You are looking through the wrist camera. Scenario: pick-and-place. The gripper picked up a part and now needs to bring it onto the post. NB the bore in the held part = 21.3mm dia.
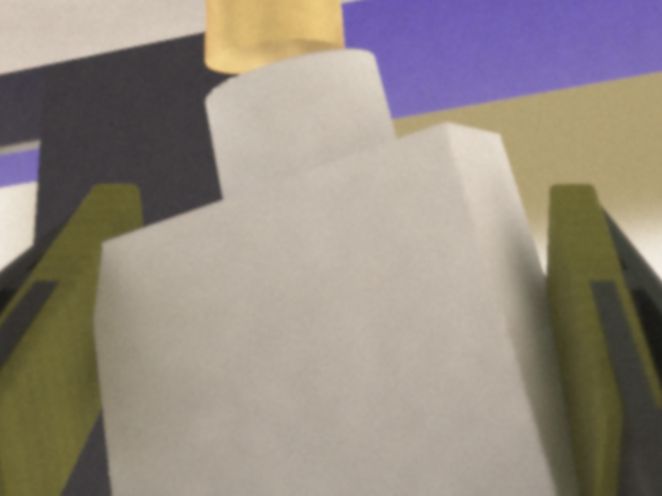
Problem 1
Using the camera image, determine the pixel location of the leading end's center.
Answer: (292, 79)
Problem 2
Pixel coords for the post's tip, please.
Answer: (276, 57)
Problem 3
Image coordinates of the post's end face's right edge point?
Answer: (344, 51)
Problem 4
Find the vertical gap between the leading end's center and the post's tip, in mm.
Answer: 4.0 mm
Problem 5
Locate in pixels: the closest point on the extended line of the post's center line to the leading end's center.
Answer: (278, 84)
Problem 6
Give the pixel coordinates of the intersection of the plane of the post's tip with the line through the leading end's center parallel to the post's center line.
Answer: (290, 51)
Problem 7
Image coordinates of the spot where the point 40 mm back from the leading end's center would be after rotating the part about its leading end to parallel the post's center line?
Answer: (311, 402)
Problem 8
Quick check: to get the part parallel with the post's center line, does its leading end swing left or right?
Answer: Right
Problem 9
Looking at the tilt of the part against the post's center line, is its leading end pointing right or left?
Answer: Left
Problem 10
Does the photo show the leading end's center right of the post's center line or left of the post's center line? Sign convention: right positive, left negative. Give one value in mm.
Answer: 2.0
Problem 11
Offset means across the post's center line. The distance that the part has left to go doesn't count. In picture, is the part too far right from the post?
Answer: Yes
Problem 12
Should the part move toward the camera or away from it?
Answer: away
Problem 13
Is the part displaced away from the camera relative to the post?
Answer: No
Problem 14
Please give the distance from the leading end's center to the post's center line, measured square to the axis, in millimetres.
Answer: 3.7 mm
